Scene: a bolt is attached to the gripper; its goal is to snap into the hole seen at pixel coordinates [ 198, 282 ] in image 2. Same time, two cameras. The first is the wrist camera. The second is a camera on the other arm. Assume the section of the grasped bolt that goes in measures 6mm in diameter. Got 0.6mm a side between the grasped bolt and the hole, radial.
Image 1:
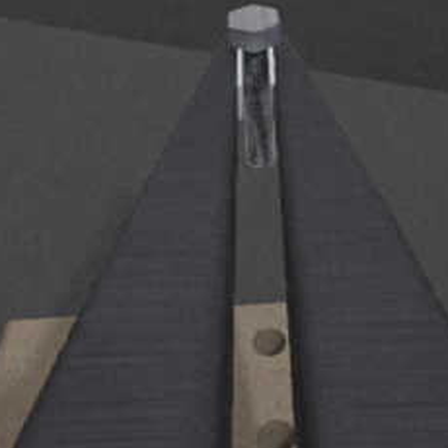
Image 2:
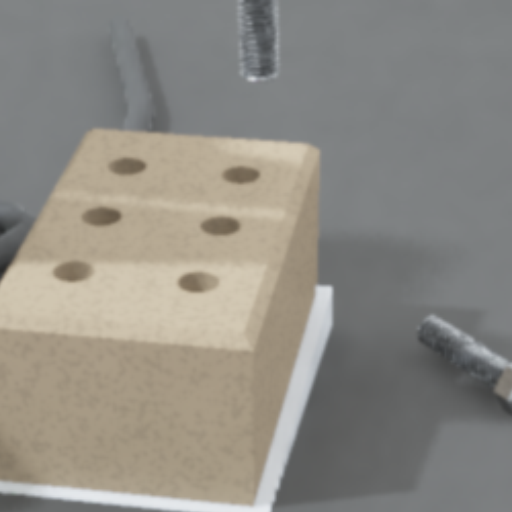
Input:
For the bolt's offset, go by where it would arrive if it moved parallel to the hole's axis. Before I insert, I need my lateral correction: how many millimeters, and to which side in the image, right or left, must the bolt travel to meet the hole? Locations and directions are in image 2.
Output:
10.2 mm, left
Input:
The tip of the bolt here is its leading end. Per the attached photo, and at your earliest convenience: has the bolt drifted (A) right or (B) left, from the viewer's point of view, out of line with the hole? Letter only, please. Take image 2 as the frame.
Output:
A
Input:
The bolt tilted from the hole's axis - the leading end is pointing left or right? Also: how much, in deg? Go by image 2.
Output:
Right, 1°
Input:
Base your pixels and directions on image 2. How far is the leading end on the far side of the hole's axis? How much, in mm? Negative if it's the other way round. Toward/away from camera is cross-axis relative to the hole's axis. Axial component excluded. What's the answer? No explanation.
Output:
-1.8
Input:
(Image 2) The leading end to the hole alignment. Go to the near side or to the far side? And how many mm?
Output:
Far side, 1.8 mm
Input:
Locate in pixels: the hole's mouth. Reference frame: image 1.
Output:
(269, 342)
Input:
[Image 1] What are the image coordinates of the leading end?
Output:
(261, 159)
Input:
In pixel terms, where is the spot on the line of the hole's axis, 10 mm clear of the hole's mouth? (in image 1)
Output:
(268, 303)
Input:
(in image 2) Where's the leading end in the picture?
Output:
(259, 74)
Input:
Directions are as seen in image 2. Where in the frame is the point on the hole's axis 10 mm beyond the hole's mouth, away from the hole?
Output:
(196, 228)
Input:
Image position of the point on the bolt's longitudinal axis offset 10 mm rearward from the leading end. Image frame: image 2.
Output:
(258, 10)
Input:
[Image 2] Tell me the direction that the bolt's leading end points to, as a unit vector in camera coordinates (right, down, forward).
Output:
[0.04, 0.80, 0.59]
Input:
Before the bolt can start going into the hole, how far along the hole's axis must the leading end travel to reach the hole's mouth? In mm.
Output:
37.1 mm
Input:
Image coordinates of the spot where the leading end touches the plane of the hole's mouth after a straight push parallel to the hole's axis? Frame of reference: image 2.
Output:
(259, 287)
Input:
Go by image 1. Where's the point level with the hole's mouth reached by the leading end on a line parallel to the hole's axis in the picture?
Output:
(265, 303)
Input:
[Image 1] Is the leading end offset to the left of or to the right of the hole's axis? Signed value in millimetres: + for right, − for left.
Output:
-0.5
